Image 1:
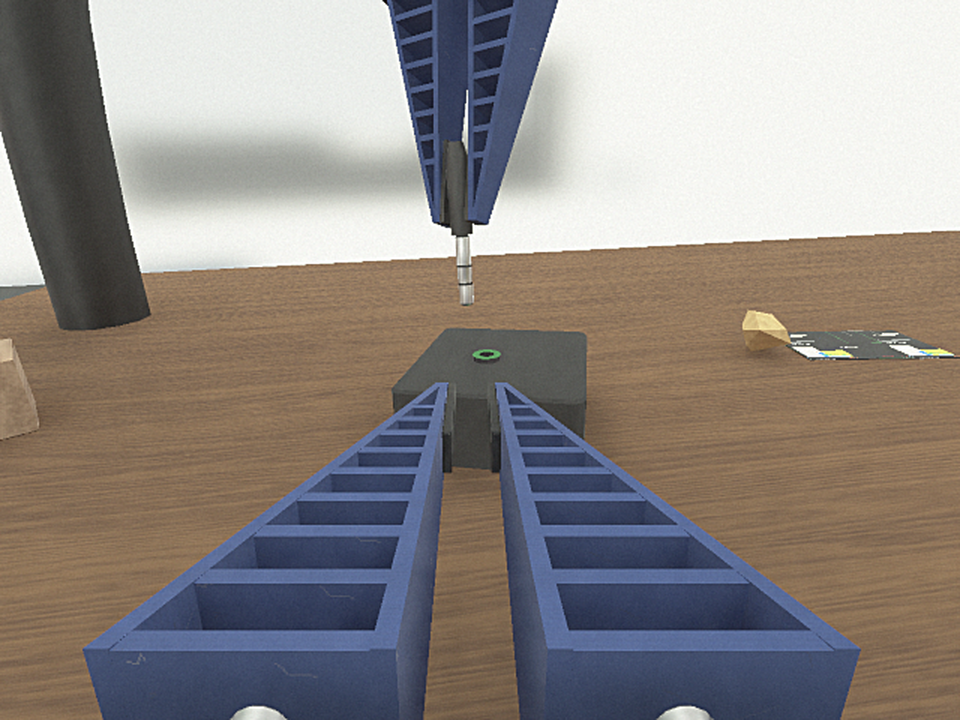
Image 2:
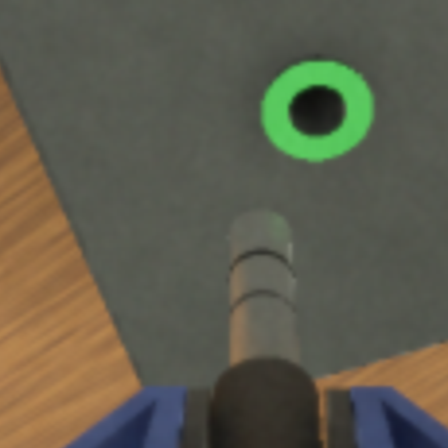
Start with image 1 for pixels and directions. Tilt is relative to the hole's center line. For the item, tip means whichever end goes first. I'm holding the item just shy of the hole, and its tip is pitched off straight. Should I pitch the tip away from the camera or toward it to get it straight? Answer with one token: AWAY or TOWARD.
AWAY
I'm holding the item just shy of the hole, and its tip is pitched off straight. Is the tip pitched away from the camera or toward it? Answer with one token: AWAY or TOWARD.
TOWARD
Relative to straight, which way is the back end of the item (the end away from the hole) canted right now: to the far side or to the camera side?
Far side
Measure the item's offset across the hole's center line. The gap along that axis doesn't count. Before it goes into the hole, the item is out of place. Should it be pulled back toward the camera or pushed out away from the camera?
Pulled back
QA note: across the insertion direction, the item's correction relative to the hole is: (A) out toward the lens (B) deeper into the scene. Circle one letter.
A
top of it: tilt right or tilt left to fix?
right
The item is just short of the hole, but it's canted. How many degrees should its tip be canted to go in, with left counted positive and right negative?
+2°
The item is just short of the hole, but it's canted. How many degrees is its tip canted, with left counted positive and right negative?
-2°
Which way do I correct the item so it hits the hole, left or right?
right
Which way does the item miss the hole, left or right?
left
